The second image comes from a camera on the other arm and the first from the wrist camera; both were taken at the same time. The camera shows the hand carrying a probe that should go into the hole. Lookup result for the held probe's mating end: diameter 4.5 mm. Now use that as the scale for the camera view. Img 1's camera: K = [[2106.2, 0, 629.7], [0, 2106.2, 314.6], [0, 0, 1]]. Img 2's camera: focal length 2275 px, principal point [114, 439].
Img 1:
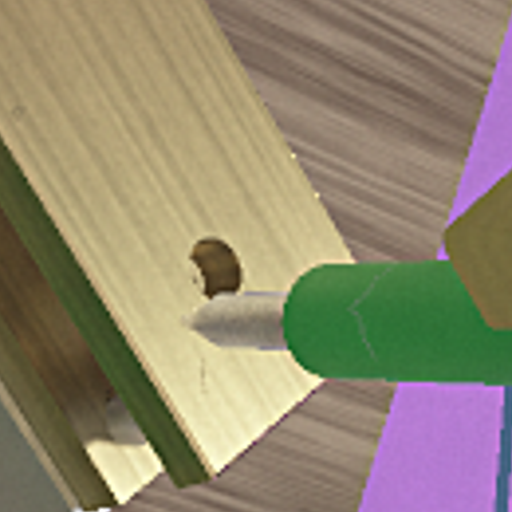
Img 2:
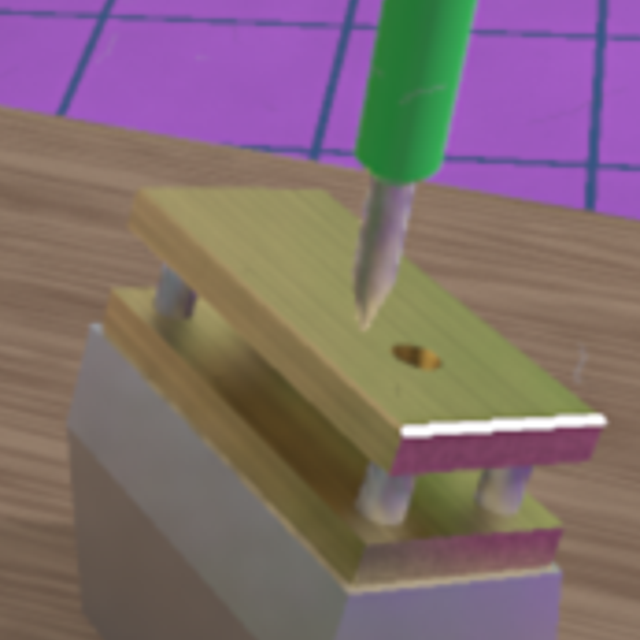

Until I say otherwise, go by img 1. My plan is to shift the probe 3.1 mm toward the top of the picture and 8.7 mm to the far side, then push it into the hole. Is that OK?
No. Tilt the probe's rear end 10° toward the top of the picture and 11° to the far side, pivoting on its tip. Then make that move, and push it straight in.
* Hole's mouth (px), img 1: [215, 269]
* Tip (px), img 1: [183, 320]
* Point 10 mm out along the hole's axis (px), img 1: [291, 241]
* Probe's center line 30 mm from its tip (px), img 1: [403, 321]
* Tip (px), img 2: [362, 329]
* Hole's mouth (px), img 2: [416, 356]
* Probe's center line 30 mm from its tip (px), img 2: [413, 76]
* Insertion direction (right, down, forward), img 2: [-0.23, 0.86, 0.46]
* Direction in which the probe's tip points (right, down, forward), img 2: [-0.09, 0.76, 0.65]
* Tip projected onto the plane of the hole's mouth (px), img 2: [351, 364]
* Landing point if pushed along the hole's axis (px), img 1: [152, 331]
